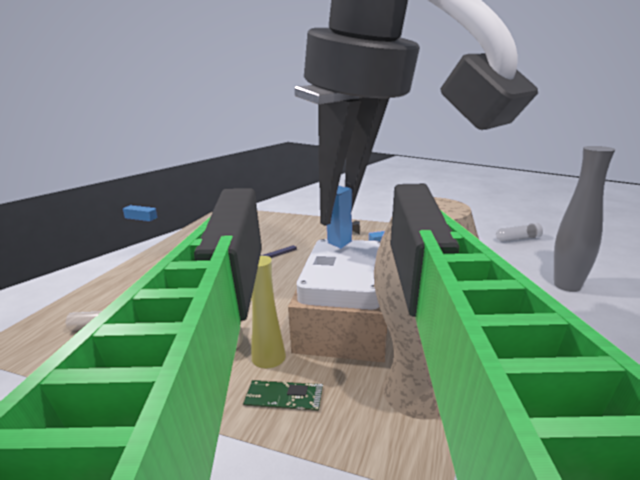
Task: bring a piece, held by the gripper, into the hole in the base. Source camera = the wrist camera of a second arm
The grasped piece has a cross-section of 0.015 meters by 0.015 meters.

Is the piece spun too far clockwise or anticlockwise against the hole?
clockwise

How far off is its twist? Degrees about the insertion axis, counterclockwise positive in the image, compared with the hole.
-33

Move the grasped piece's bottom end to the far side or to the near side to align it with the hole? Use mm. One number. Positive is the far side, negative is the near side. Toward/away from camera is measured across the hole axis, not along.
-19.5

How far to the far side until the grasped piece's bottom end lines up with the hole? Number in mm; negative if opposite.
-19.5

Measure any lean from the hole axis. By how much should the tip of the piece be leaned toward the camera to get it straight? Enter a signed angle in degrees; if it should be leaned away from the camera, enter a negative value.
8°

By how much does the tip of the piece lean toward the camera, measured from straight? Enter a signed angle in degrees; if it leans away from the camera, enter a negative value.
-8°

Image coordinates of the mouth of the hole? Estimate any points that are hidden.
(324, 260)

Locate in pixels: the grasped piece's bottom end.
(339, 242)

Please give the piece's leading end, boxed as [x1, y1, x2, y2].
[328, 237, 351, 249]

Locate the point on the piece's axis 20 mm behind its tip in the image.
(339, 222)

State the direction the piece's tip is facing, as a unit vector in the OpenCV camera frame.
[0.06, 0.86, 0.51]

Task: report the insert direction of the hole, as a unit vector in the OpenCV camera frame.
[0.03, 0.92, 0.39]

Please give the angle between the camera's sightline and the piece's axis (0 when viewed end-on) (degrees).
59

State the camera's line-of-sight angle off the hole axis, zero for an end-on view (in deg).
64

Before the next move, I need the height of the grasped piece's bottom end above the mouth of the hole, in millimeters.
7.1

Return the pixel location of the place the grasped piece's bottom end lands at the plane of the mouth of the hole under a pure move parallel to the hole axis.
(339, 250)

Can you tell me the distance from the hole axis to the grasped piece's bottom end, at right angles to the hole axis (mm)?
23.3

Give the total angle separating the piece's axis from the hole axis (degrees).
8
